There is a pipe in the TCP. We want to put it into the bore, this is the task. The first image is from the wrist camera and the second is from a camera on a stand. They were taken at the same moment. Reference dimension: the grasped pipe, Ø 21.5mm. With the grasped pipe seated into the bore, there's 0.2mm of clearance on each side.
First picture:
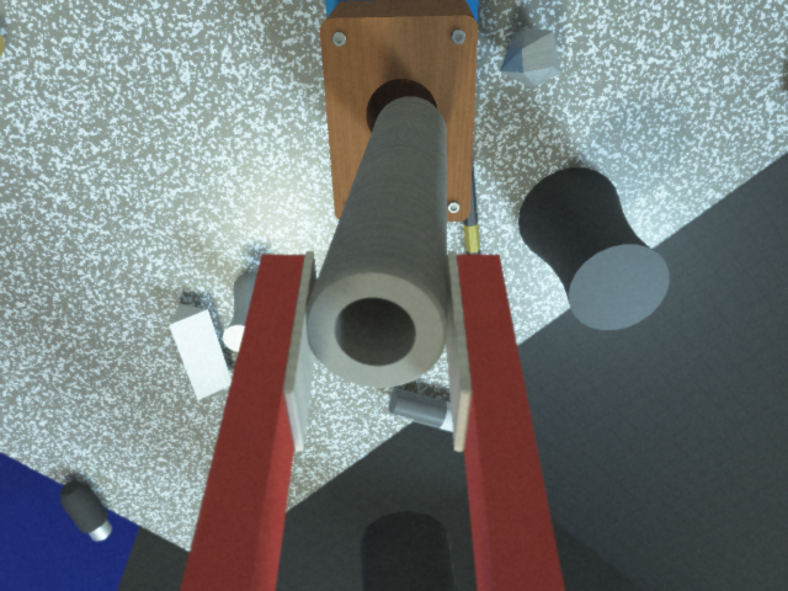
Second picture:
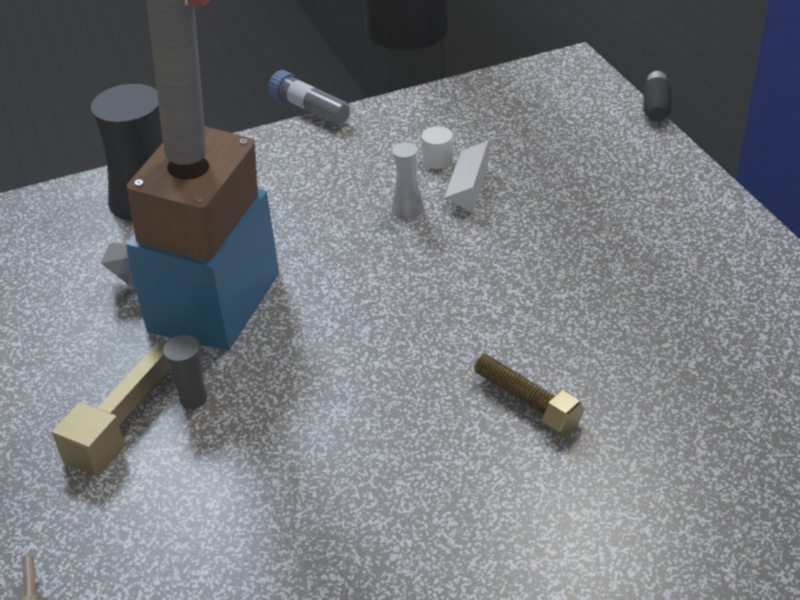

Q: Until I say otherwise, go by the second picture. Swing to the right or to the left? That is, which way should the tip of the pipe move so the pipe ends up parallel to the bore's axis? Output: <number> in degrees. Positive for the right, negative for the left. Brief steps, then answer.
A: Tip at (185, 151)
50 mm back along its center line: (177, 71)
If it were straight, that would be at (176, 68)
The difference has a component of 1.1 px to the right
At about 2.08 px/mm, that's 1.1 / 2.08 = 0.5 mm
Its rear end leans asin(0.5 / 50) = 1° that way, so its tip points to the left
Answer: 1

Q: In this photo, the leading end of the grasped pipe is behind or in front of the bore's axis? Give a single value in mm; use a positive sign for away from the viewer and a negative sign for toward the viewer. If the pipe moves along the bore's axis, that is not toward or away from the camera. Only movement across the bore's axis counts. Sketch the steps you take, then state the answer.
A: The second picture: tip at (185, 151), bore at (188, 166)
The first picture: tip at (410, 133), bore at (402, 115)
Let g be the gap along the axis, d the offset away from the second picture's camera, and s the offset to the right in the second picture
s ≈ -0.5 mm
In the second picture it looks 8.1 mm out along the axis: 0.8 g + 0.6 d = 8.1
In the first picture it looks 2.9 mm across the axis (right is positive): 0.59 d - 0.8 s = 2.9
Solving: g = 6.9 mm, d = 4.2 mm
Answer: 4.2

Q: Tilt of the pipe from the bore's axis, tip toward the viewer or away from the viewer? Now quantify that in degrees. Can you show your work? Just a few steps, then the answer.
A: If it were straight, the pipe would be seen about 54° from end-on
It's seen about 51° from end-on
Its rear end leans 54 - 51 = 3° toward the viewer, so its tip points away from the viewer
Answer: Away, 3°

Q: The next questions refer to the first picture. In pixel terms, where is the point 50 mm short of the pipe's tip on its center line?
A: (399, 193)

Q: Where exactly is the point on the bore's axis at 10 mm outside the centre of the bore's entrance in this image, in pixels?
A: (401, 125)

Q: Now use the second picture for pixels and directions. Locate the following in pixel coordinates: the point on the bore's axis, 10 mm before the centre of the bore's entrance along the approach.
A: (186, 151)

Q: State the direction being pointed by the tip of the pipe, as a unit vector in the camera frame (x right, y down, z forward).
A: [-0.06, 0.69, 0.72]

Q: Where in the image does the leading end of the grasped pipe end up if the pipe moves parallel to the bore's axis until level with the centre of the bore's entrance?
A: (186, 162)

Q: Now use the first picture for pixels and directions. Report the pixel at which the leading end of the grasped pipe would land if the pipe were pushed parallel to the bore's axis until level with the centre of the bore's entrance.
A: (410, 126)

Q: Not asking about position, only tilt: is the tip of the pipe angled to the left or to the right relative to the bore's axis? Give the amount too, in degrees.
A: Right, 2°

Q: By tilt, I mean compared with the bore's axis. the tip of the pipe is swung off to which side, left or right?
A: right
